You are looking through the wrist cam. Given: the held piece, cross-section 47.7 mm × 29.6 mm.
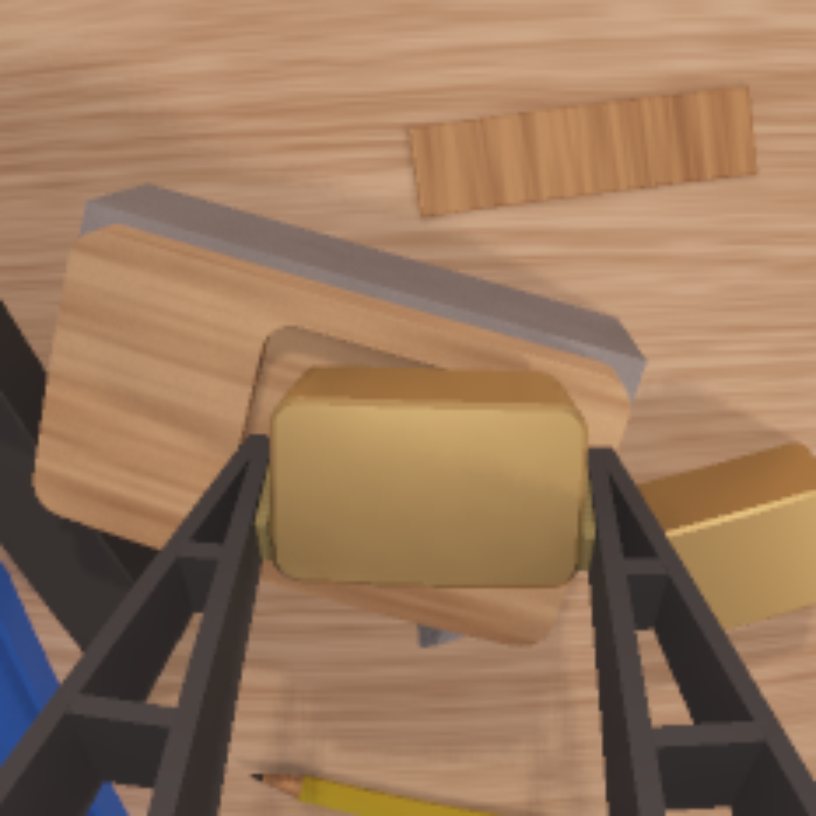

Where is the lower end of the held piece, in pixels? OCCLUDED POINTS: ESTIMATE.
(428, 448)
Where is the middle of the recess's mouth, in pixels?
(379, 436)
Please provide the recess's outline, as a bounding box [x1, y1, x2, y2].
[232, 317, 534, 544]
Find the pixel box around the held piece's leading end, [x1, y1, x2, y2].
[302, 368, 559, 523]
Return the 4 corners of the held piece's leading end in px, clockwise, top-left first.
(302, 368), (559, 376), (552, 523), (302, 516)
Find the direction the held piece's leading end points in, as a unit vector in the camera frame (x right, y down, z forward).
[-0.04, -0.08, 1.00]
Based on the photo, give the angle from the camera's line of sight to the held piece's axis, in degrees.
15
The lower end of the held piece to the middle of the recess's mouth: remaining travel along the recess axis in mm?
5 mm
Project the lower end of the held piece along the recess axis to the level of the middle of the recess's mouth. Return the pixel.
(430, 438)
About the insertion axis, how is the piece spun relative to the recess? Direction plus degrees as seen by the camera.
CCW 14°
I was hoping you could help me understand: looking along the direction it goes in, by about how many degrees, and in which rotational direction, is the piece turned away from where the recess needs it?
14° counterclockwise
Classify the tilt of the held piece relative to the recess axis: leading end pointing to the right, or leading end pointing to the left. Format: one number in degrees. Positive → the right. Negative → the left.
0
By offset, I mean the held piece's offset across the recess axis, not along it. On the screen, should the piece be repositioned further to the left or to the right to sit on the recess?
It should be repositioned further to the left.
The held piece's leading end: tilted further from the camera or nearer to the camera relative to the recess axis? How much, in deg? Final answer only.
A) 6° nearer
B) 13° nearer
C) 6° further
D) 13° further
C
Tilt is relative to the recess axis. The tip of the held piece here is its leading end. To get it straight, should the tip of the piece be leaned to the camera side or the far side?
Lean it 6° to the camera side.
